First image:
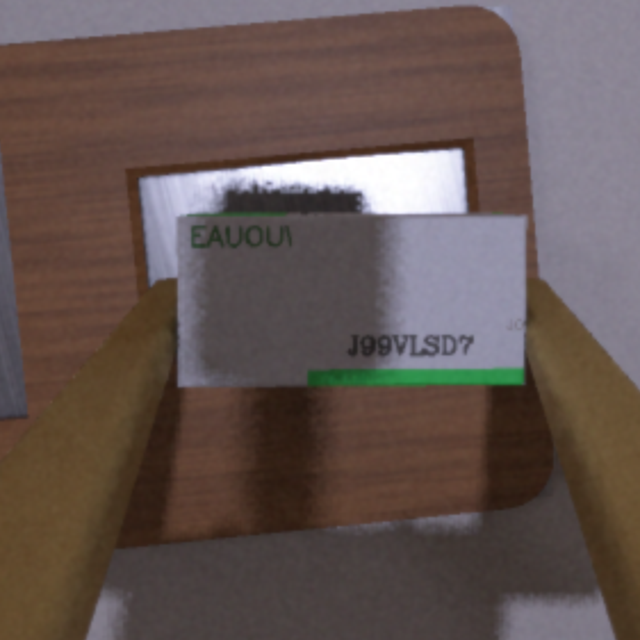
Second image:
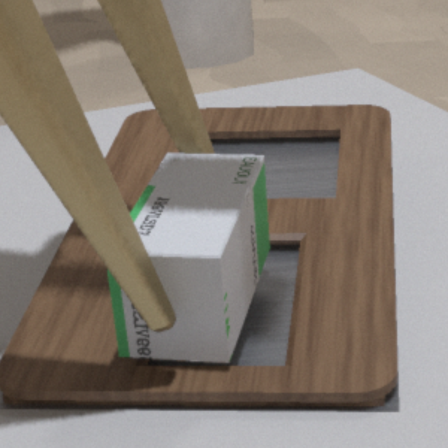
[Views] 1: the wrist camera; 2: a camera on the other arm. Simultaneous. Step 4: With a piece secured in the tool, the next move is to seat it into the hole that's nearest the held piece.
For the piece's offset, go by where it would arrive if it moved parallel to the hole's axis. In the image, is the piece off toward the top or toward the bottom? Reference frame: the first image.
Bottom
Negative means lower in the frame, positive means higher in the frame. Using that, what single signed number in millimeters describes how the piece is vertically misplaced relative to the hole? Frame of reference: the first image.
-6.5 mm
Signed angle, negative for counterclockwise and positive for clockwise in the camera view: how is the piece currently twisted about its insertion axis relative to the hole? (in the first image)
5°
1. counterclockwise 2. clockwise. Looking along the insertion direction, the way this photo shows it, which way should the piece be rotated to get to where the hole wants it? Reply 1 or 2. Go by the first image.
1
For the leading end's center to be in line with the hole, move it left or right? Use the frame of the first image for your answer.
left
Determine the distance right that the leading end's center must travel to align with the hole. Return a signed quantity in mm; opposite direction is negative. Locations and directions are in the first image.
-7.6
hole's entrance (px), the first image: (309, 252)
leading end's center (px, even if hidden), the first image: (347, 284)
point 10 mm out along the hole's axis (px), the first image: (309, 255)
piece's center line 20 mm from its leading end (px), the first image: (350, 294)
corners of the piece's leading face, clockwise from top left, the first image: (201, 215), (491, 215), (490, 352), (202, 354)
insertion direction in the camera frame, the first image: [-0.04, -0.04, 1.00]
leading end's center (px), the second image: (200, 299)
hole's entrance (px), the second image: (229, 293)
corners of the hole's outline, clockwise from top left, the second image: (183, 237), (300, 236), (284, 361), (144, 361)
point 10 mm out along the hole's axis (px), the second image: (226, 262)
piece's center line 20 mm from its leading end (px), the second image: (194, 236)
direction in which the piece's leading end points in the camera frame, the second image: [0.06, 0.90, 0.44]
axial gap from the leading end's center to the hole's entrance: 2.2 mm
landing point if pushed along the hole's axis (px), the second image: (201, 306)
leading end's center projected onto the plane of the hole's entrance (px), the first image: (346, 283)
